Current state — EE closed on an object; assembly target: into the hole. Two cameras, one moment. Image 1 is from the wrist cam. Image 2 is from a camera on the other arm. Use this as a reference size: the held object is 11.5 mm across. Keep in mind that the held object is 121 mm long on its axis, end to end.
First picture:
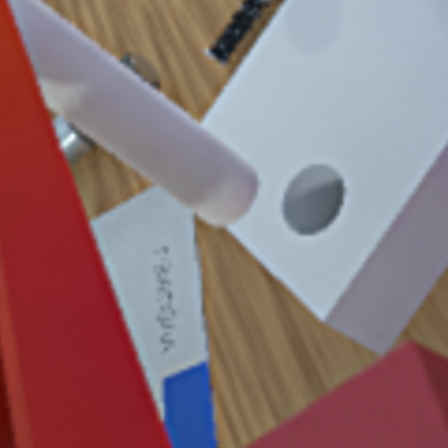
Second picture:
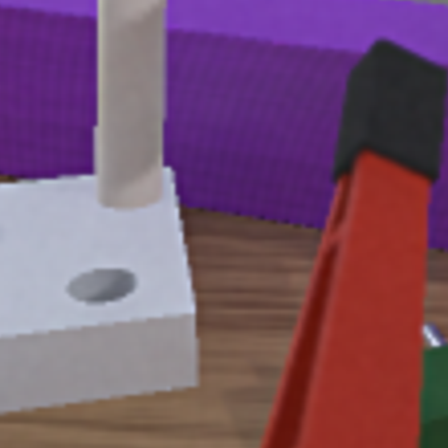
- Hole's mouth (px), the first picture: (312, 199)
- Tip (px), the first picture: (227, 191)
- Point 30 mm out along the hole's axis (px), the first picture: (184, 117)
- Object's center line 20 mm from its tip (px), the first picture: (143, 128)
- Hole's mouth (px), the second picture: (102, 285)
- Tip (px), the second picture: (129, 197)
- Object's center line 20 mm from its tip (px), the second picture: (131, 86)
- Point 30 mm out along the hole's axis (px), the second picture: (97, 129)
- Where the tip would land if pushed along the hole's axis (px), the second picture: (132, 297)
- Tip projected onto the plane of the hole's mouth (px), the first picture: (310, 242)
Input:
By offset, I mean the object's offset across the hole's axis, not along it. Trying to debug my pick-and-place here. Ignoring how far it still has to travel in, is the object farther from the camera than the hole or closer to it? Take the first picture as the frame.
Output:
Closer
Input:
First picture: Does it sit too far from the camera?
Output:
No.
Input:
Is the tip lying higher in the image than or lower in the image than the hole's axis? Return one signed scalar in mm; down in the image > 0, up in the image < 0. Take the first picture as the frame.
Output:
6
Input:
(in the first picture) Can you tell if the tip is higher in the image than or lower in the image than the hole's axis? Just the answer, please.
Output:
Lower
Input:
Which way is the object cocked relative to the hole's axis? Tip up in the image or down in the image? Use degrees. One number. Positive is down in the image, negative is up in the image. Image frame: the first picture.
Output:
4
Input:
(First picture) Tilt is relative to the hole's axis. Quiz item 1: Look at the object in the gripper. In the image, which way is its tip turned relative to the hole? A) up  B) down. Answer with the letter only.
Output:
B
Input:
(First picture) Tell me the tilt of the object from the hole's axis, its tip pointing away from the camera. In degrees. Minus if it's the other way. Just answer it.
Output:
3
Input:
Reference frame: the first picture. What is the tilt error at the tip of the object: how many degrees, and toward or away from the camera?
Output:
3° away from the camera
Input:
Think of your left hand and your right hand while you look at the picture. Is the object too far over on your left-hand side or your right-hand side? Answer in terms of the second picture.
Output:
It's too far over on the right-hand side.
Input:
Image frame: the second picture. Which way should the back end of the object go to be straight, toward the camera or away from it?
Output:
Toward the camera, by 4°.
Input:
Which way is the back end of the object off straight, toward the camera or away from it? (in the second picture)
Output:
Away from the camera, by 4°.
